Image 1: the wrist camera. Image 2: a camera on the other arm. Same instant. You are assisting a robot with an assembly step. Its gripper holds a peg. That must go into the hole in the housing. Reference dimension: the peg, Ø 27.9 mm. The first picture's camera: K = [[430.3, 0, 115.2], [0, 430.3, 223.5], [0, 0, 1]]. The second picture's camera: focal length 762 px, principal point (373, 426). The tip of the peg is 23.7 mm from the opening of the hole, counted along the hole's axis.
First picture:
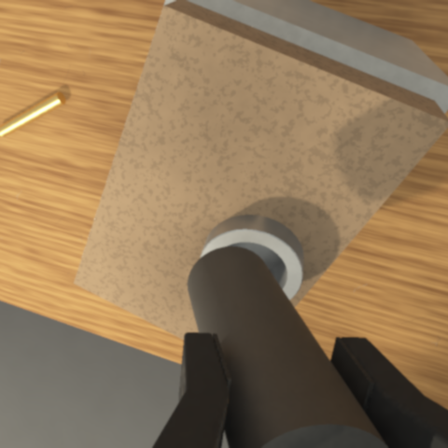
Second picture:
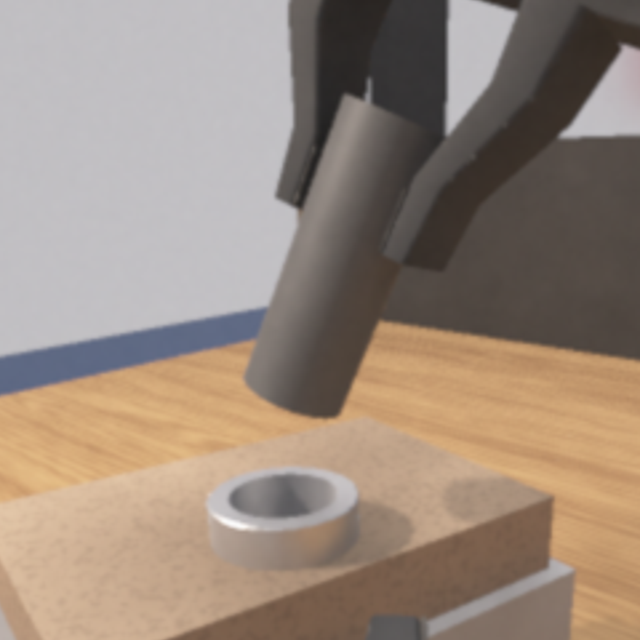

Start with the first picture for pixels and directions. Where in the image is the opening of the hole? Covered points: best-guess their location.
(248, 272)
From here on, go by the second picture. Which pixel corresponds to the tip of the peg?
(293, 393)
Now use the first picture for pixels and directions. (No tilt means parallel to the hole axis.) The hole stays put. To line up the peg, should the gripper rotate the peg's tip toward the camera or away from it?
Rotate the tip 13° toward the camera.
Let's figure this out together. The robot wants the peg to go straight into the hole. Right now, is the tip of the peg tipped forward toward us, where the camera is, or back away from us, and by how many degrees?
Back away from us, 13 degrees.
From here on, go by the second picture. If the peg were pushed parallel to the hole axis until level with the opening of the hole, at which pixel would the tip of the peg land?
(297, 475)
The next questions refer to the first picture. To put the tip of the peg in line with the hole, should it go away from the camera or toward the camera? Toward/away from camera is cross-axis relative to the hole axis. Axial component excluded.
away
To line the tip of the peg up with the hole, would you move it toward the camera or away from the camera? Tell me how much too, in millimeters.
away, 11.6 mm
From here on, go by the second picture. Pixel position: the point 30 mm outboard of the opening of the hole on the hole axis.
(277, 384)
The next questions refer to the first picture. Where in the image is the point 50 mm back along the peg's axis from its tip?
(275, 388)
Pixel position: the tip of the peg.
(228, 283)
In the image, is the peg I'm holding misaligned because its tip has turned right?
No
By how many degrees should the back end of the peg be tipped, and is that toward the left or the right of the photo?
19°, toward the left.
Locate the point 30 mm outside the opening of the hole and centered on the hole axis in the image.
(238, 325)
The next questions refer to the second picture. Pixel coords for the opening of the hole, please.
(283, 494)
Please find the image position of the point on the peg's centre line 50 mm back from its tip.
(362, 215)
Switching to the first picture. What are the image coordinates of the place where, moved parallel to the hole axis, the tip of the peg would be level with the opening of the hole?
(237, 245)
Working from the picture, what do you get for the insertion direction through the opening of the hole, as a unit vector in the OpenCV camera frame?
[0.36, -0.51, 0.78]
